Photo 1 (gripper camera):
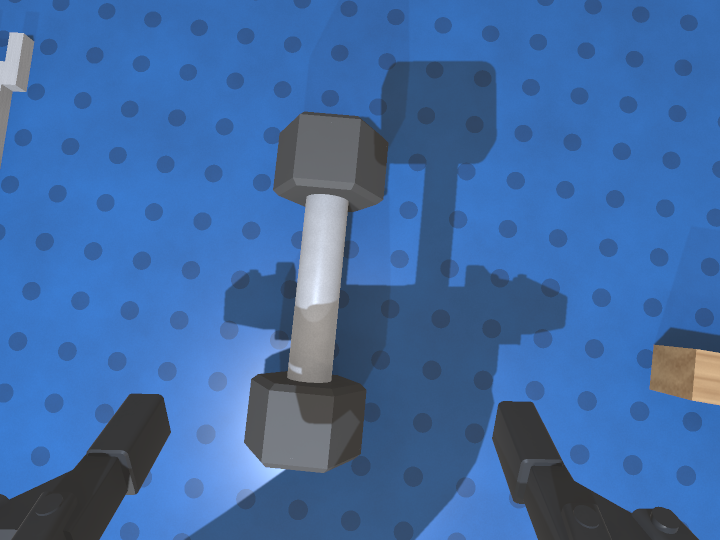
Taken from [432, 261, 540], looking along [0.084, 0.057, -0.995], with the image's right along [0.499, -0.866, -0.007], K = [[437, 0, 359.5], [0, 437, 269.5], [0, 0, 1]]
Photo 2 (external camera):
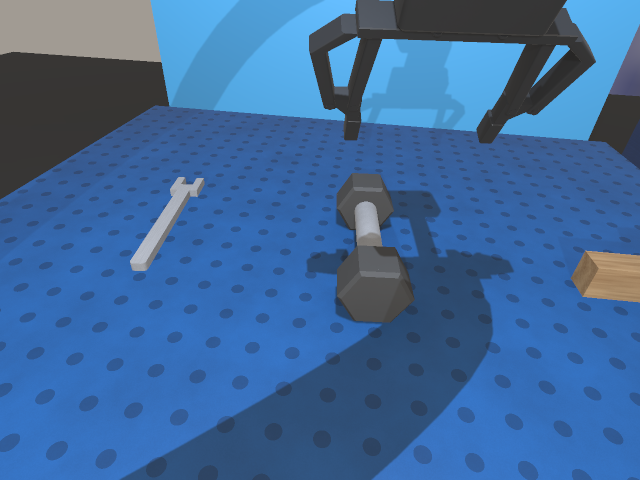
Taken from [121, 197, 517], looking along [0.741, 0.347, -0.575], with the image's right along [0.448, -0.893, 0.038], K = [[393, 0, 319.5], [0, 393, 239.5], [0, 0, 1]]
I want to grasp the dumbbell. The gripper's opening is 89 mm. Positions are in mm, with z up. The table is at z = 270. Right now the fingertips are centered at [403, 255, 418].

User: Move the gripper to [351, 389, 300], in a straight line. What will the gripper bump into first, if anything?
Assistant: Nothing

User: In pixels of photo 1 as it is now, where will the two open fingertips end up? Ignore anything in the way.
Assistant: [7, 323] and [169, 326]

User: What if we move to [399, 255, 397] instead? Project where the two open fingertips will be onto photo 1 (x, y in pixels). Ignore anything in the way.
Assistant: [189, 411] and [468, 417]

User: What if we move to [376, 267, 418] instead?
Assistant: [75, 480] and [406, 487]
